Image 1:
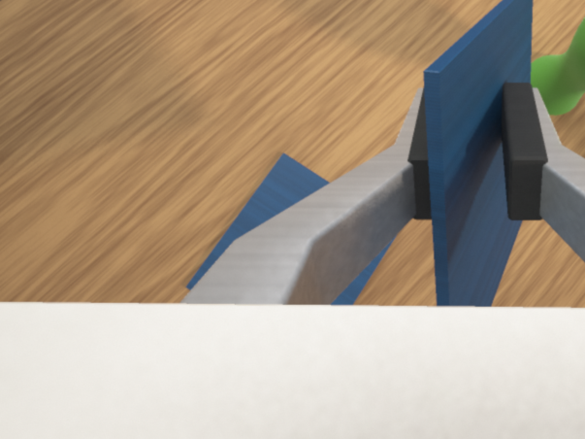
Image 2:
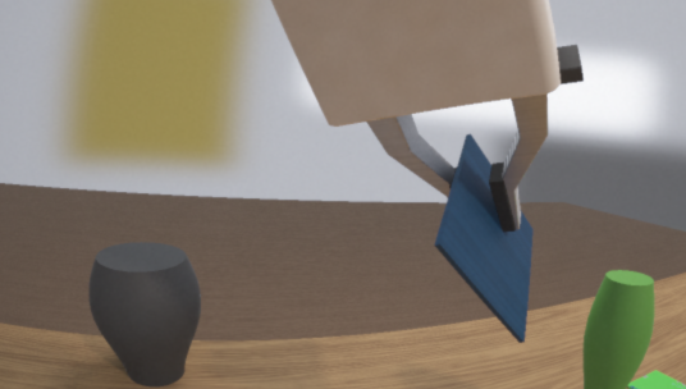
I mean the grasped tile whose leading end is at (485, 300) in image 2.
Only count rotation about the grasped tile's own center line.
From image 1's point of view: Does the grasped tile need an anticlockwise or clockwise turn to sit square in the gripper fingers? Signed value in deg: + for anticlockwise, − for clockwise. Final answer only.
17
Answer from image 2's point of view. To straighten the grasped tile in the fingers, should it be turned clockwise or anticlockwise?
clockwise
